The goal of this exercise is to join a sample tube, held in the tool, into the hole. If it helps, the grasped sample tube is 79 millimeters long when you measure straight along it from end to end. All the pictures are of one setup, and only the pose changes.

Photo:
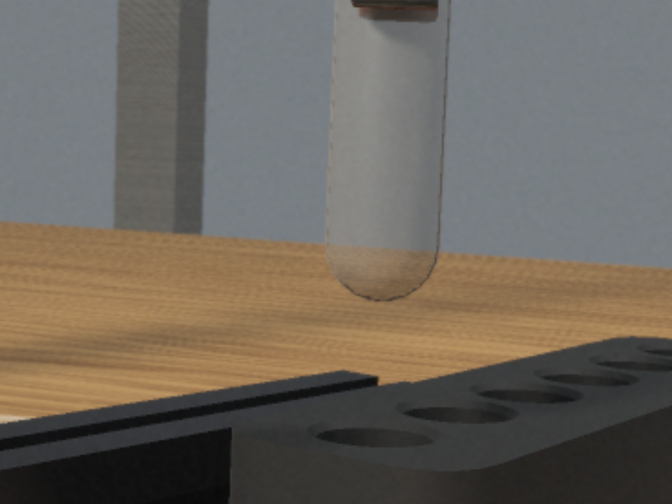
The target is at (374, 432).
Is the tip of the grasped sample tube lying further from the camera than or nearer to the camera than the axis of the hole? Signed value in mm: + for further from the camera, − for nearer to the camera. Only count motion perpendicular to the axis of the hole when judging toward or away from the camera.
-2

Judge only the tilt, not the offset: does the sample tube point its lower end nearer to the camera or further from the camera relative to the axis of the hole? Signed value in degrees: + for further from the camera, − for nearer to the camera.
-4

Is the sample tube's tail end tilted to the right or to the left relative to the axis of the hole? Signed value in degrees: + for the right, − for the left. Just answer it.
0

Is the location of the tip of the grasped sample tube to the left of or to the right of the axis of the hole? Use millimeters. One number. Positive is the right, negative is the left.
0

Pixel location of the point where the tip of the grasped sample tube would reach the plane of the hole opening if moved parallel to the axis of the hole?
(373, 434)

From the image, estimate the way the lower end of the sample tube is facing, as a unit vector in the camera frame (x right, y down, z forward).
[-0.04, 1.00, 0.07]

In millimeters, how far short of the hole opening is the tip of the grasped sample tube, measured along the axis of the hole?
23 mm

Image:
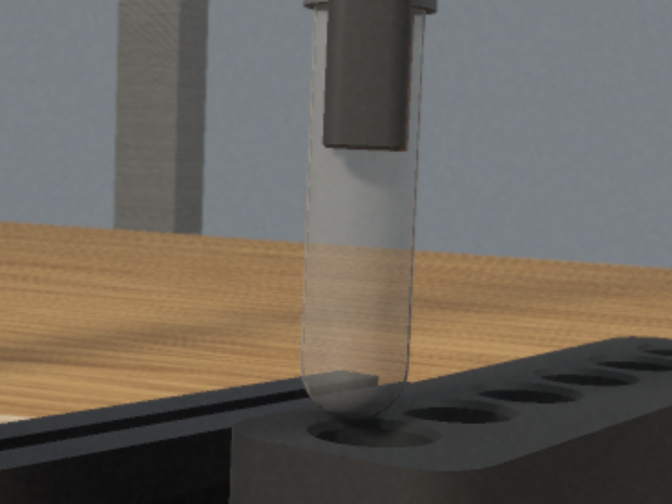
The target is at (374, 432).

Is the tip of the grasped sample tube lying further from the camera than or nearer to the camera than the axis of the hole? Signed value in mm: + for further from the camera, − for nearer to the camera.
10

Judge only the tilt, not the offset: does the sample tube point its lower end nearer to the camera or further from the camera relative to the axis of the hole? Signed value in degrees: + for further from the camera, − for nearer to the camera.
-1

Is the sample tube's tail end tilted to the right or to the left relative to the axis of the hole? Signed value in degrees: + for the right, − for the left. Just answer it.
0

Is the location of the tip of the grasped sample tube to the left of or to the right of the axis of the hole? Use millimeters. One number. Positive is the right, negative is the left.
-4

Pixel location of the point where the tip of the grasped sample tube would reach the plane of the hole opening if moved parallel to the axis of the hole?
(352, 419)

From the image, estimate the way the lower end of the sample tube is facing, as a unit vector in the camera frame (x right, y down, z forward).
[-0.04, 0.99, 0.11]

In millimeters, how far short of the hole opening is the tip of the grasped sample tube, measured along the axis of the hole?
0 mm

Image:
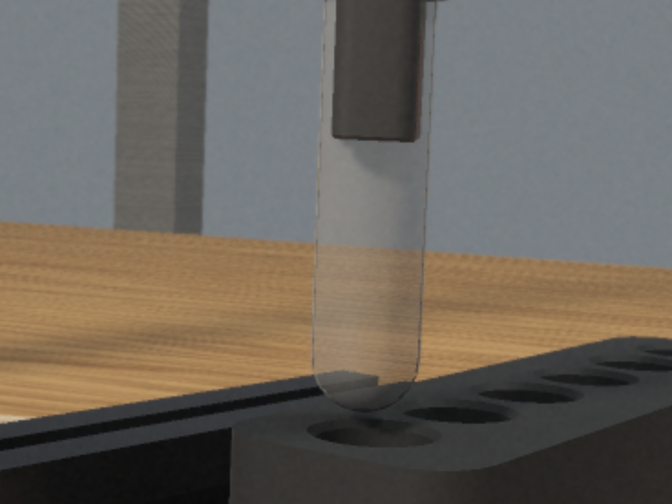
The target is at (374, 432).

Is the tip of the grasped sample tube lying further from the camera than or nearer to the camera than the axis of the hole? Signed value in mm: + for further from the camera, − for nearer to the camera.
9

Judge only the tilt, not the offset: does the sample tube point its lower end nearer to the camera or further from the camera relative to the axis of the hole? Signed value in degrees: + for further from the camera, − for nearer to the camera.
1

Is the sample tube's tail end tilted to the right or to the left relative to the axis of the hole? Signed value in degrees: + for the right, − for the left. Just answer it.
0

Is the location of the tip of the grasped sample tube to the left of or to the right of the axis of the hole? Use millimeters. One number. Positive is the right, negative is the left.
-2

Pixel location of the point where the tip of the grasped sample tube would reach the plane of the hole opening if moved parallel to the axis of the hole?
(362, 421)

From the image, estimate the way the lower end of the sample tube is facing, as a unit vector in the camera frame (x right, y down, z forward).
[-0.04, 0.99, 0.14]

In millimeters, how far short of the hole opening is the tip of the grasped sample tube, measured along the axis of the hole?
2 mm

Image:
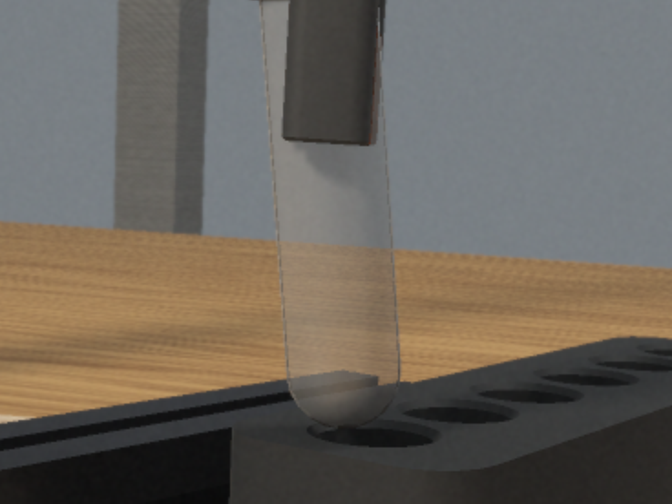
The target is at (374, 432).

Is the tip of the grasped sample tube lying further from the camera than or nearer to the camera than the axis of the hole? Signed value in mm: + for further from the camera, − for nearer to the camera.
-3

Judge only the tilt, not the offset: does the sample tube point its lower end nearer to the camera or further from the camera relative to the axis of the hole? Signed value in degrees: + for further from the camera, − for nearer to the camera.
0

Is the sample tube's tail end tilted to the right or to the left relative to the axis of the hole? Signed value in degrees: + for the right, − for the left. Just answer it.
-6

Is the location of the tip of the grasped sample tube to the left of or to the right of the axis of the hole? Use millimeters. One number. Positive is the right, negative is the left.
-5

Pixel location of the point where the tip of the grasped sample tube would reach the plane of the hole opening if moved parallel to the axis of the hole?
(347, 435)

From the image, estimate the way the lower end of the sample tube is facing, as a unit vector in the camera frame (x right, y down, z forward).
[0.06, 0.99, 0.13]

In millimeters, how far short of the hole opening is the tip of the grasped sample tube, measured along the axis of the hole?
1 mm

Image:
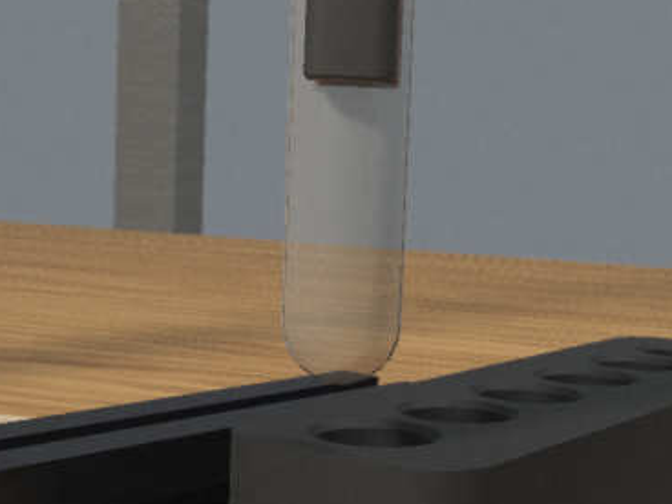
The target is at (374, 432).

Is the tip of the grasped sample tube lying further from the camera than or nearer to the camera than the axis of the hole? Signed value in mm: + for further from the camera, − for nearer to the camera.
-13

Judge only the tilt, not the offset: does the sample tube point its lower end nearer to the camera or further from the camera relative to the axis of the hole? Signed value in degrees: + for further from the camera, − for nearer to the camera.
0

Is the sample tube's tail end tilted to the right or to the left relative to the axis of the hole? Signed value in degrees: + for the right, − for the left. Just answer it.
0

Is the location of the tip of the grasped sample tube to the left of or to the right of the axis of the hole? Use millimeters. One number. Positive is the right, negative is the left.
-6

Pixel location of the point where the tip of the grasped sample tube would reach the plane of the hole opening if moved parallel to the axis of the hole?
(336, 446)

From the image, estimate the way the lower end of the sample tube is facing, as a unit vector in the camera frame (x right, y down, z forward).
[-0.04, 0.99, 0.12]

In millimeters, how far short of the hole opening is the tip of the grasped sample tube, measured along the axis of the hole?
11 mm

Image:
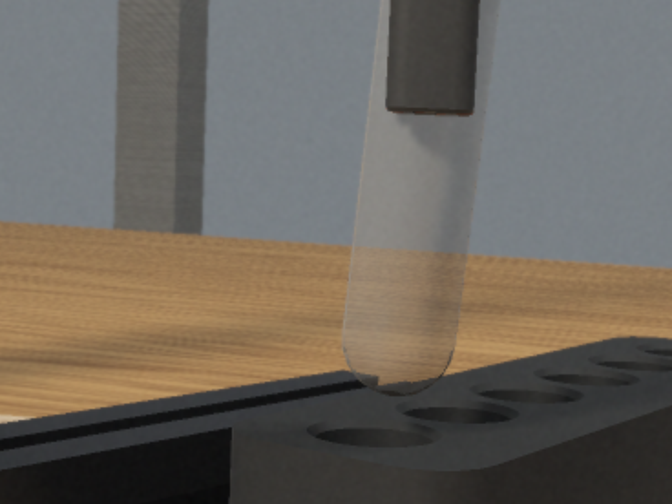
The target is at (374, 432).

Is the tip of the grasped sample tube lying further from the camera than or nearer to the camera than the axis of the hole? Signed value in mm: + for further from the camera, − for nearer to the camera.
0

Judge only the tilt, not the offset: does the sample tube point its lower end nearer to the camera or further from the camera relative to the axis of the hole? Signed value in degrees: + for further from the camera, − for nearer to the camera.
4

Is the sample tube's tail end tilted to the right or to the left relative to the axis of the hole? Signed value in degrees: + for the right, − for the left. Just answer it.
4

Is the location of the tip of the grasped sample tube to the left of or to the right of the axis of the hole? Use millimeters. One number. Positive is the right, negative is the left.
3

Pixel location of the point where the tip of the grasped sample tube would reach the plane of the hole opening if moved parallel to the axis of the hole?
(390, 433)

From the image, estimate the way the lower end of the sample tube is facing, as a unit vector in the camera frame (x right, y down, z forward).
[-0.12, 0.97, 0.19]

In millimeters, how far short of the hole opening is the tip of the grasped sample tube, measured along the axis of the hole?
7 mm

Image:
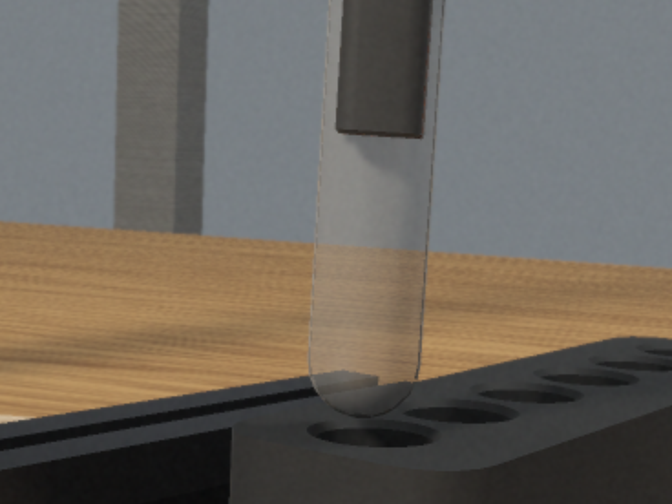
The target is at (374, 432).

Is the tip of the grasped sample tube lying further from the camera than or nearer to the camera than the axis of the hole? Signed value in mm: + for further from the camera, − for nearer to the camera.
0

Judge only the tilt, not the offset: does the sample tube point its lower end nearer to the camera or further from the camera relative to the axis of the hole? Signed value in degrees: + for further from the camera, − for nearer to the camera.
0

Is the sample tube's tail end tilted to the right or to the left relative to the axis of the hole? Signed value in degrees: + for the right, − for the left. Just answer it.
1

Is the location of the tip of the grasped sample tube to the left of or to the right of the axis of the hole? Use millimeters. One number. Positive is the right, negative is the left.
-3

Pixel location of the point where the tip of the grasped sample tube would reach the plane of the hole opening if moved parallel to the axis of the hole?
(359, 431)

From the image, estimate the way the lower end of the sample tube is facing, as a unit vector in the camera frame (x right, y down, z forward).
[-0.06, 0.99, 0.12]

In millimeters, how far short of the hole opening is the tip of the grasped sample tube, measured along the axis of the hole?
3 mm
